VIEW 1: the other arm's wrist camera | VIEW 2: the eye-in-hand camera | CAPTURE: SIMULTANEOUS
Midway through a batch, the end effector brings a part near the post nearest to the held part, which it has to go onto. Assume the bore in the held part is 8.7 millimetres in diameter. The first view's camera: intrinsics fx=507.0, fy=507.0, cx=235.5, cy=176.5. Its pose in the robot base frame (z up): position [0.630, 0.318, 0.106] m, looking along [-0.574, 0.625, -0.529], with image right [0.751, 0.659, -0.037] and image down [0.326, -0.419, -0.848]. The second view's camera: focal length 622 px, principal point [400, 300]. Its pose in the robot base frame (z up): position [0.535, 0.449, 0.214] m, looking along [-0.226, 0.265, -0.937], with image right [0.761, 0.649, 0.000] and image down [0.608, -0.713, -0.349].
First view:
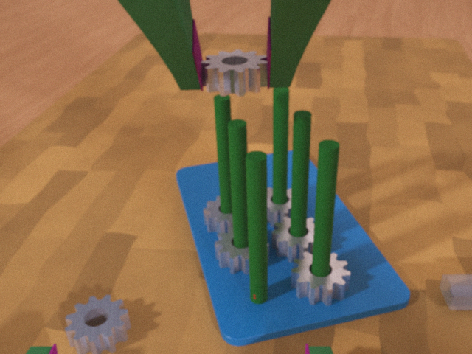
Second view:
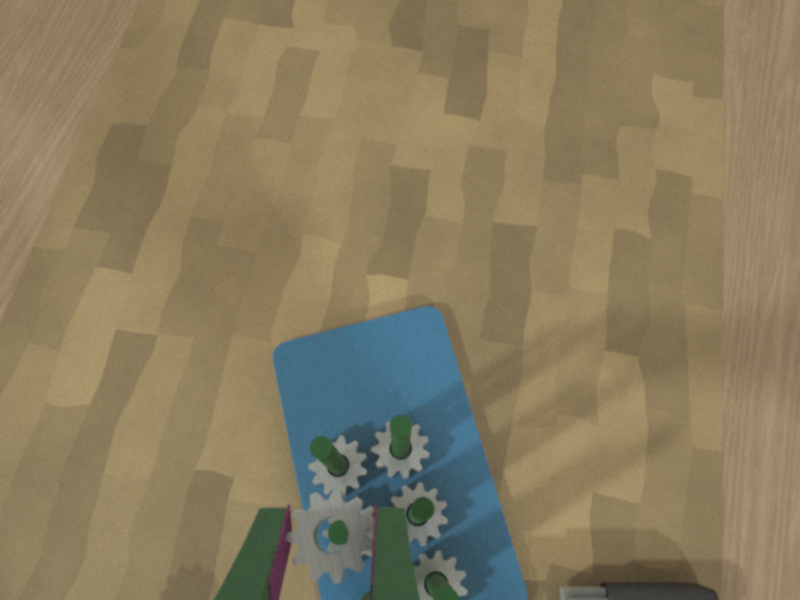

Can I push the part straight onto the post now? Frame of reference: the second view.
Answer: Yes. It's lined up and straight, so slide it straight on.
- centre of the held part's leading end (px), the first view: [235, 83]
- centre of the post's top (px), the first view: [237, 123]
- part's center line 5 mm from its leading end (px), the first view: [235, 69]
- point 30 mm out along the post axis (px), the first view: [233, 38]
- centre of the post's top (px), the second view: [339, 532]
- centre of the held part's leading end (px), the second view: [334, 535]
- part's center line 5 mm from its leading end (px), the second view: [332, 535]
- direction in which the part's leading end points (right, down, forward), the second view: [0.00, 0.35, 0.94]
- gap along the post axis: 14.9 mm
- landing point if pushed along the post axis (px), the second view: [339, 534]
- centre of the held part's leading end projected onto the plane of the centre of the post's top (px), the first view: [237, 124]
